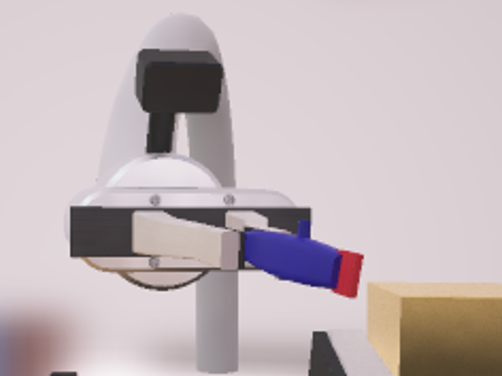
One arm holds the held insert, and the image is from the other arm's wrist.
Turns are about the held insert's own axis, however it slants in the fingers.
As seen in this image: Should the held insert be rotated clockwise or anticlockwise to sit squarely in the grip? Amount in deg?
Anticlockwise, 7°

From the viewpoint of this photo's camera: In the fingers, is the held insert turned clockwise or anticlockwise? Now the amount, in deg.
Clockwise, 7°

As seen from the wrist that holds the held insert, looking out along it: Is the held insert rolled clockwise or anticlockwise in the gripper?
Anticlockwise
